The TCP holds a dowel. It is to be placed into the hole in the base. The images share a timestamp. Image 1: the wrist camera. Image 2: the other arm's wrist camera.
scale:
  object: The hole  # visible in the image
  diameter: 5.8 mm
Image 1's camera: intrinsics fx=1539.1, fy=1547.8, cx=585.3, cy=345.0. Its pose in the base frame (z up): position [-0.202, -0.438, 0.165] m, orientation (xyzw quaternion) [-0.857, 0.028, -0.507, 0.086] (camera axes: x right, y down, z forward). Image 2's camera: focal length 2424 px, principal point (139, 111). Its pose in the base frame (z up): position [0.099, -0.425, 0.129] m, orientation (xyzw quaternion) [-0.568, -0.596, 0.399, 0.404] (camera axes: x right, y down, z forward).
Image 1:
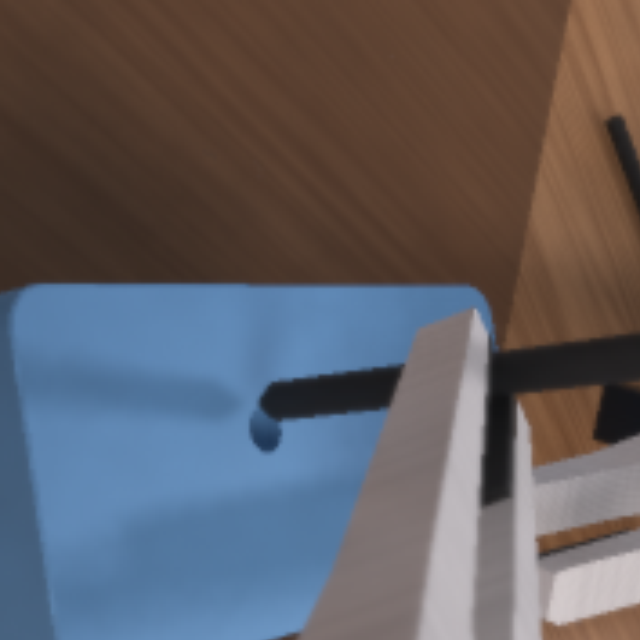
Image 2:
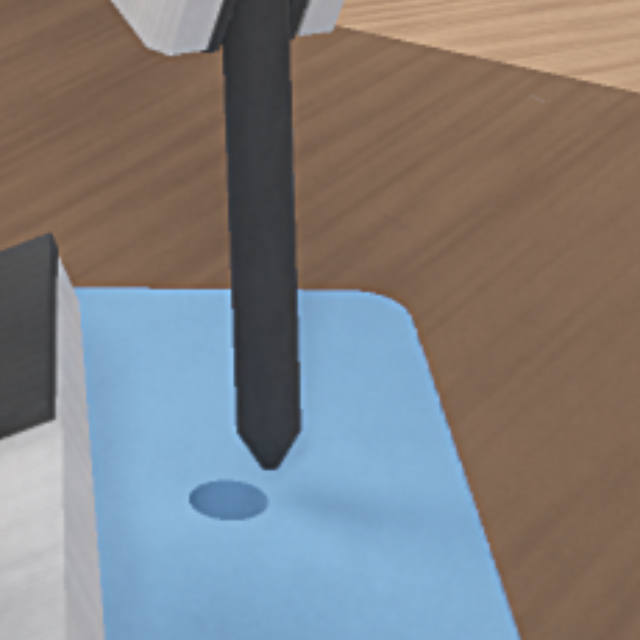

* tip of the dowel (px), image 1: (262, 403)
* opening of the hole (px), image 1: (265, 429)
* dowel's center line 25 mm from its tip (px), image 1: (411, 384)
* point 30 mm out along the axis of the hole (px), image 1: (468, 389)
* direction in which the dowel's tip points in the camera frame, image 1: [-0.79, 0.10, 0.60]
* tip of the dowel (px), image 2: (270, 467)
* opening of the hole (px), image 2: (228, 500)
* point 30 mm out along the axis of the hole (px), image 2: (247, 114)
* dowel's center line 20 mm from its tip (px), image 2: (261, 202)
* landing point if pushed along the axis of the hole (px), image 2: (268, 487)
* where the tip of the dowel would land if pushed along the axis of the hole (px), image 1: (251, 405)
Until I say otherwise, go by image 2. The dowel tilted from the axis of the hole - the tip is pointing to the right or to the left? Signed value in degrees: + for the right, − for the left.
4.7
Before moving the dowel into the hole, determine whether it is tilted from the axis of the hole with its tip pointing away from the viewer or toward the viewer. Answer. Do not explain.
toward
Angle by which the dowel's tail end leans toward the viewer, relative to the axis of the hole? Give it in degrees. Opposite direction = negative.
-8.2
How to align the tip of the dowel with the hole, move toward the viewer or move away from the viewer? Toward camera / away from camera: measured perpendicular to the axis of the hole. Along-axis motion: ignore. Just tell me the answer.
toward
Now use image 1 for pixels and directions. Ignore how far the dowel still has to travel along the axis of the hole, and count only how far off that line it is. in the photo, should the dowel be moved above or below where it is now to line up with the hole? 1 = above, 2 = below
2
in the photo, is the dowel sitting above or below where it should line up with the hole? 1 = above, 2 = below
1
